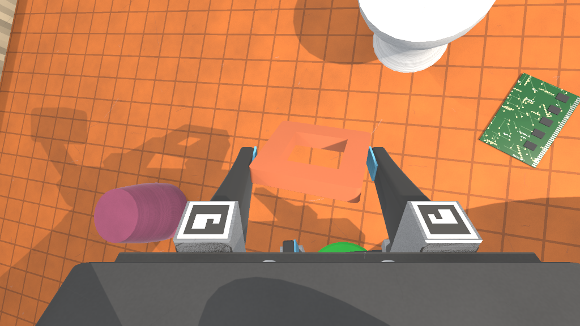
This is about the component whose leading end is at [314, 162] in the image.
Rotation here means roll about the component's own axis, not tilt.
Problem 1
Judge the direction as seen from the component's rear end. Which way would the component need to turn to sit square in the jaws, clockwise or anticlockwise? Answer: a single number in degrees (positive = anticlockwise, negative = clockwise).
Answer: 17
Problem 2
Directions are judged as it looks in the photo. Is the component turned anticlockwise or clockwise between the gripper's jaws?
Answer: Clockwise
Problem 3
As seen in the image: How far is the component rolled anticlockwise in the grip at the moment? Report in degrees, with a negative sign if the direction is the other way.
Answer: -17
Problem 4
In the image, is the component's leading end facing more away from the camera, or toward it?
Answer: Away
